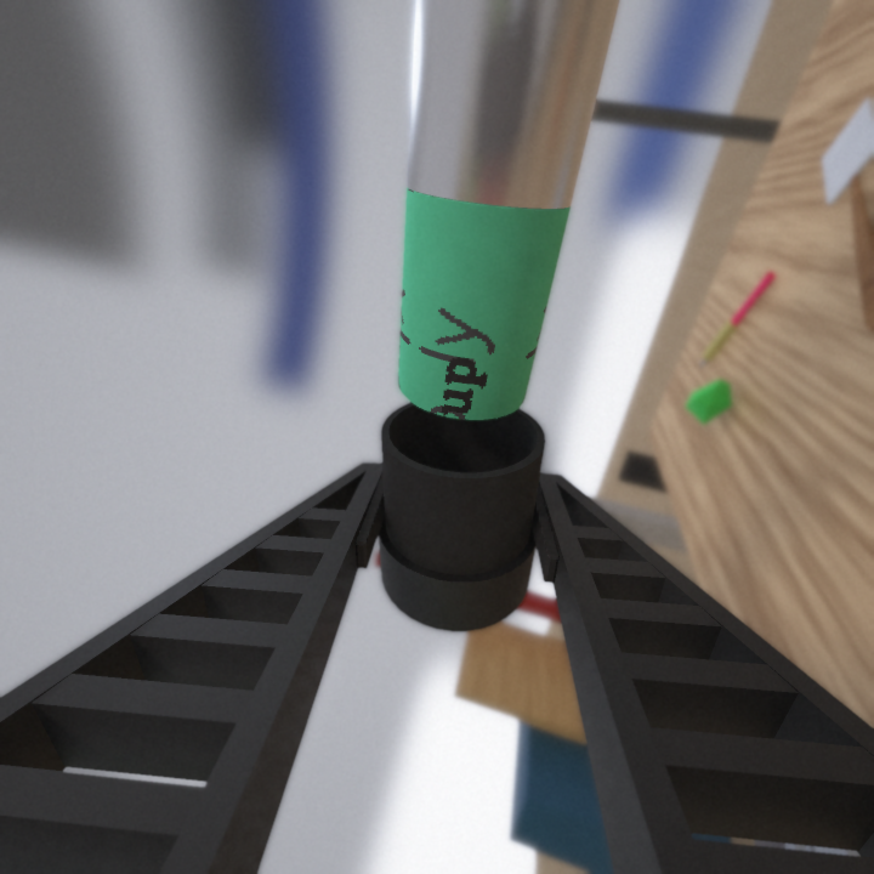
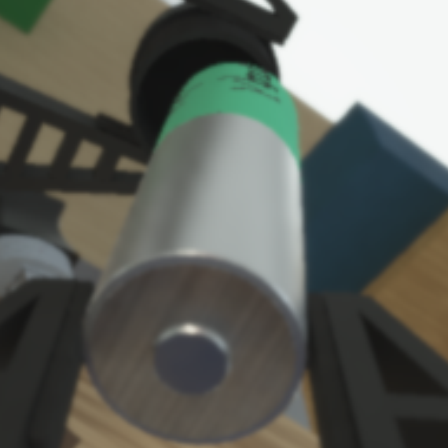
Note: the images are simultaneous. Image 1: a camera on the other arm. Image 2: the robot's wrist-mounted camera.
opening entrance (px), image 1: (462, 429)
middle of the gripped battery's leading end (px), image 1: (461, 387)
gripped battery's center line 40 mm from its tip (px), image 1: (505, 72)
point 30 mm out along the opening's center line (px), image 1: (474, 222)
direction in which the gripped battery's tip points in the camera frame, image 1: [-0.09, 0.82, 0.57]
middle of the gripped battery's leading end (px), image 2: (233, 125)
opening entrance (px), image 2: (205, 108)
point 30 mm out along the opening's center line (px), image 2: (205, 160)
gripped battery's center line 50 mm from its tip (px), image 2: (209, 259)
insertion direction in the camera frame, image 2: [0.04, -0.38, 0.92]
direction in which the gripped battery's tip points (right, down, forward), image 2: [0.13, -0.42, 0.90]
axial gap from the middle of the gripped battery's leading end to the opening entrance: 5.2 mm
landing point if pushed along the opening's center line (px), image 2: (232, 117)
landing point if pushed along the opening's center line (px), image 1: (460, 414)
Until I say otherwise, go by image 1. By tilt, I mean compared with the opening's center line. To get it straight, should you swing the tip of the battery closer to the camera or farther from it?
closer
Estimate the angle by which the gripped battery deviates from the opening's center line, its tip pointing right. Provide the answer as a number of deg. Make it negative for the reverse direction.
-4
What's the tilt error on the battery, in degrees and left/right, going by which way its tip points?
4° left
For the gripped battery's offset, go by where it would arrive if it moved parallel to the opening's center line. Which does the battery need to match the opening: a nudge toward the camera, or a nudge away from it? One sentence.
It needs a nudge toward the camera.
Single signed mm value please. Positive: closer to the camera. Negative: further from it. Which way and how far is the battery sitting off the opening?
-4.9
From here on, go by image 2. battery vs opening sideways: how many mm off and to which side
4.7 mm, right
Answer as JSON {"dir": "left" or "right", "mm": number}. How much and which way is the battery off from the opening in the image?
{"dir": "right", "mm": 4.7}
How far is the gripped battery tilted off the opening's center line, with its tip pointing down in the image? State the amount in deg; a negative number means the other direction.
-3
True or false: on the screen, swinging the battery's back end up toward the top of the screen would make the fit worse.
False
